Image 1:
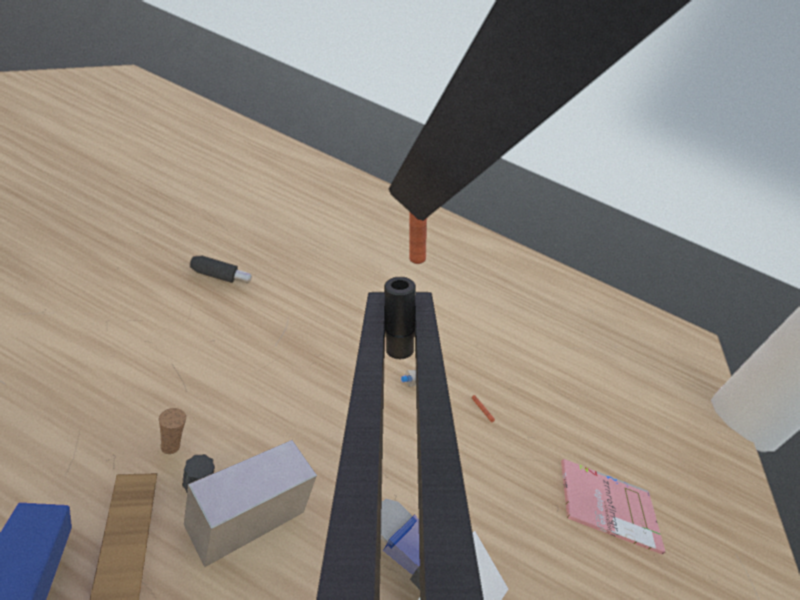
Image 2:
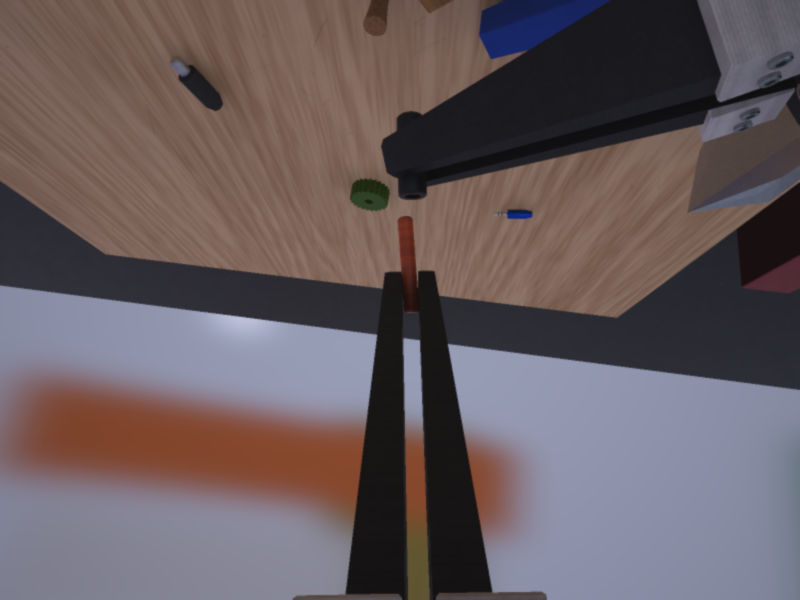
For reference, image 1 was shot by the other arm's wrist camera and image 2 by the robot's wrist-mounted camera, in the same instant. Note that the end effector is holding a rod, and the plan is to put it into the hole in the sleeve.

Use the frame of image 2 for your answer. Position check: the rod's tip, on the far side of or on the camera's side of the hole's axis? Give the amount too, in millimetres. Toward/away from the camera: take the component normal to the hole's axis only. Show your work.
Image 2: leading end at x=404, y=217, hole at x=412, y=196
Image 1: leading end at x=417, y=260, hole at x=400, y=284
Let g be the gap along the axis, d the offset away from image 2's camera, and s the offset to the right in image 2
s ≈ -2.4 mm
In image 2 it looks 5.6 mm out along the axis: 0.96 g + 0.26 d = 5.6
In image 1 it looks 4.5 mm across the axis (right is positive): -0.92 d - 0.4 s = 4.5
Solving: g = 6.9 mm, d = -3.8 mm
Final answer: Camera's side, 3.8 mm
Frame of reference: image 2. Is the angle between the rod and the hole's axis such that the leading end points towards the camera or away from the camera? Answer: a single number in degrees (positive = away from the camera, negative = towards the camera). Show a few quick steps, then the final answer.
If it were straight, the rod would be seen about 77° from end-on
It's seen about 77° from end-on
Its tail end leans 77 - 77 = 0°
Final answer: 0
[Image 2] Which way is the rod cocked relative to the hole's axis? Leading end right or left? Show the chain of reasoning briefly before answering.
Leading end at x=404, y=217
20 mm back along its center line: x=410, y=287
If it were straight, that would be at x=406, y=287
The difference has a component of 3.1 px right
At about 3.58 px/mm, that's 3.1 / 3.58 = 0.9 mm
Its tail end leans asin(0.9 / 20) = 3° that way, so its leading end points left
Final answer: Left
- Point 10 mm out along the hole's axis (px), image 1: x=400, y=251
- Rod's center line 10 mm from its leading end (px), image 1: x=418, y=226
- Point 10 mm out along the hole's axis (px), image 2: x=413, y=230
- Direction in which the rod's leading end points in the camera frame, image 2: [-0.07, -1.00, 0.07]
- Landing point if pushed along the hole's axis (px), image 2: x=404, y=193
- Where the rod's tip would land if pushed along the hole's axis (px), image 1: x=417, y=283
